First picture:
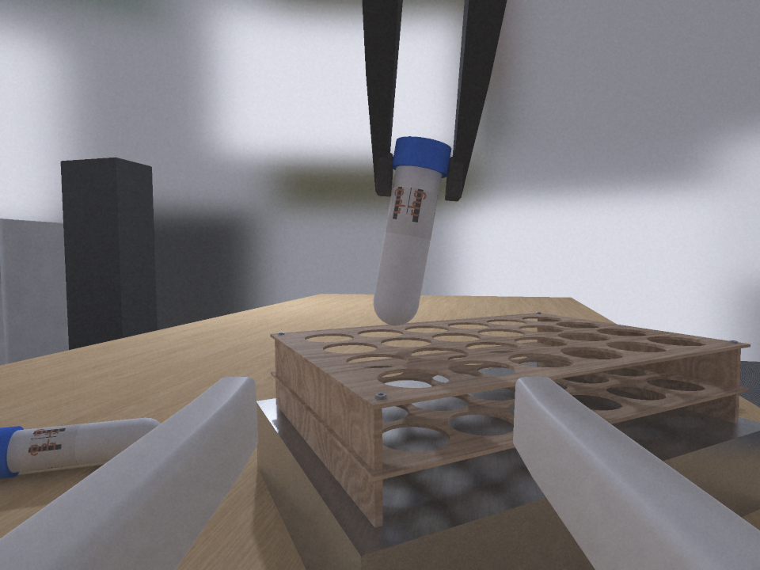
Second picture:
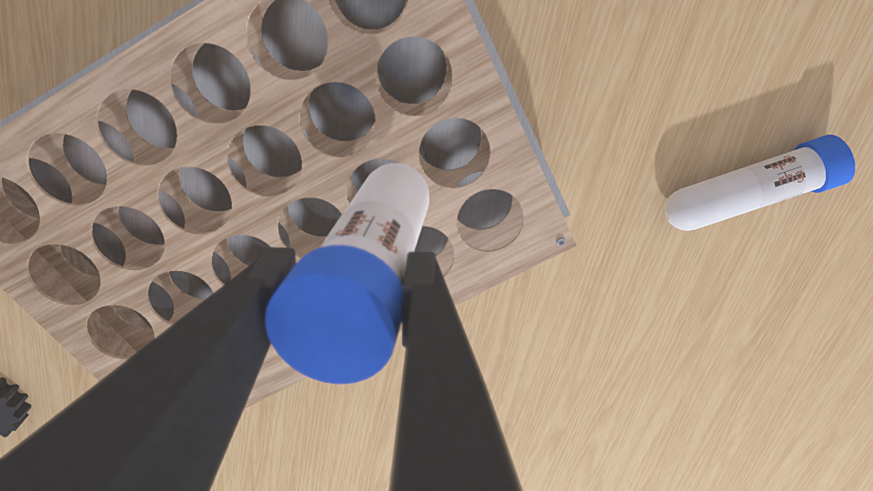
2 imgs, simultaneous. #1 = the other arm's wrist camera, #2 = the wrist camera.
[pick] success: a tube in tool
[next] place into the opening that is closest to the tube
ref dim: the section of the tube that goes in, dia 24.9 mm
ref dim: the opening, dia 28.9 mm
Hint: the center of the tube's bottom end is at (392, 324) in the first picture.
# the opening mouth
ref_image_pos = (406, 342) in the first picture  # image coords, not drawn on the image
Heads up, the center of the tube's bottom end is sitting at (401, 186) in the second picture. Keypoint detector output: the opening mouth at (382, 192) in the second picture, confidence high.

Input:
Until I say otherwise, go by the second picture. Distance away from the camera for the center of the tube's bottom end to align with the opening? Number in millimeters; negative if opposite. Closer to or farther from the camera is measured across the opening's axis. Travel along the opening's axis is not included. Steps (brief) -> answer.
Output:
The second picture: tip at (401, 186), opening at (382, 192)
The first picture: tip at (392, 324), opening at (406, 342)
Let g be the gap along the axis, d the offset away from the second picture's camera, and s the offset to the right in the second picture
s ≈ 7.5 mm
In the second picture it looks -3.1 mm out along the axis: 0.34 g + 0.94 d - 0.05 s = -3.1
In the first picture it looks 9.4 mm out along the axis: 0.98 g + 0.19 d + 0.01 s = 9.4
Solving: g = 10.8 mm, d = -6.8 mm
So: 6.8
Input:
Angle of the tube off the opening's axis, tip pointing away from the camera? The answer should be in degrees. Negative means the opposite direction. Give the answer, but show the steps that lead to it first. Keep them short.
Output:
Tip at (401, 186)
50 mm back along its center line: (374, 241)
If it were straight, that would be at (403, 239)
The difference has a component of 2.8 px away from the camera
At about 2.99 px/mm, that's 2.8 / 2.99 = 0.9 mm
Its tail end leans asin(0.9 / 50) = 1° that way, so its tip points toward the camera
So: -1
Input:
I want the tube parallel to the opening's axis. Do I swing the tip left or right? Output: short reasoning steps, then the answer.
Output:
Tip at (401, 186)
50 mm back along its center line: (374, 241)
If it were straight, that would be at (403, 239)
The difference has a component of 29.1 px left
At about 3.3 px/mm, that's 29.1 / 3.3 = 8.8 mm
Its tail end leans asin(8.8 / 50) = 10° that way, so its tip points right
So: left
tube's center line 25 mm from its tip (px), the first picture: (400, 279)
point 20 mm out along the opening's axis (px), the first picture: (406, 306)
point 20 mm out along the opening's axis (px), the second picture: (381, 210)
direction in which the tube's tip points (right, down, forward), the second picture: [0.11, -0.43, 0.89]
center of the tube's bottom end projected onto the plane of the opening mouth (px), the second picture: (400, 177)
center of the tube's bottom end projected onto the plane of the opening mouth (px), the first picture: (392, 344)
